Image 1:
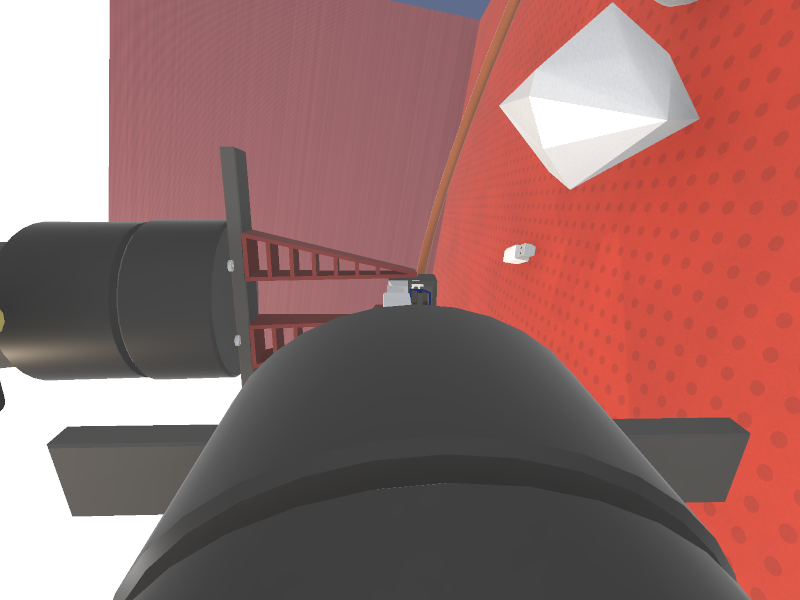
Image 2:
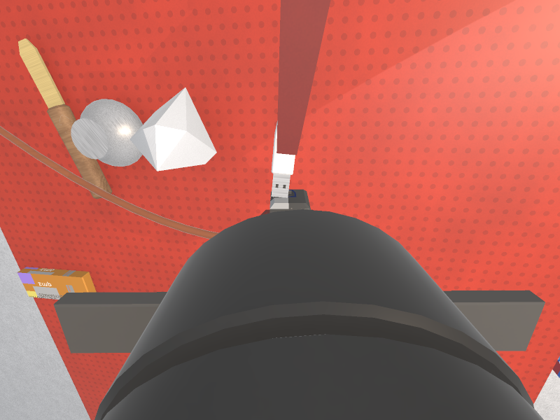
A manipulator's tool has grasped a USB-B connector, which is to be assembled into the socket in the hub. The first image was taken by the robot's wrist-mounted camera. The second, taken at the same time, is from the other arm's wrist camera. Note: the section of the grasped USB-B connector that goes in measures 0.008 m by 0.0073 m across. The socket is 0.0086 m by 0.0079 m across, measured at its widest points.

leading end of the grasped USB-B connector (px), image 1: (395, 294)
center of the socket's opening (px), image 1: (420, 300)
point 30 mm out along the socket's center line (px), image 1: (423, 319)
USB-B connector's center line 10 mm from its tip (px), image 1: (396, 302)
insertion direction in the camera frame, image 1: [0.01, -0.24, 0.97]
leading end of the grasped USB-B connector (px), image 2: (279, 194)
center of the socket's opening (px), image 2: (286, 193)
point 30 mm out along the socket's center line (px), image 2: (286, 136)
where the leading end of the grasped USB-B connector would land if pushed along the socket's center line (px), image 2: (279, 202)
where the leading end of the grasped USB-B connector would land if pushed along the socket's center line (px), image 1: (395, 292)
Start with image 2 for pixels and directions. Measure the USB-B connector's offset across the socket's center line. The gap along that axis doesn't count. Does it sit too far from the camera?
No.
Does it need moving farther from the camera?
Yes.
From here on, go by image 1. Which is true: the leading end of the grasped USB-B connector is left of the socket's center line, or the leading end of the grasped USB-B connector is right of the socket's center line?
left
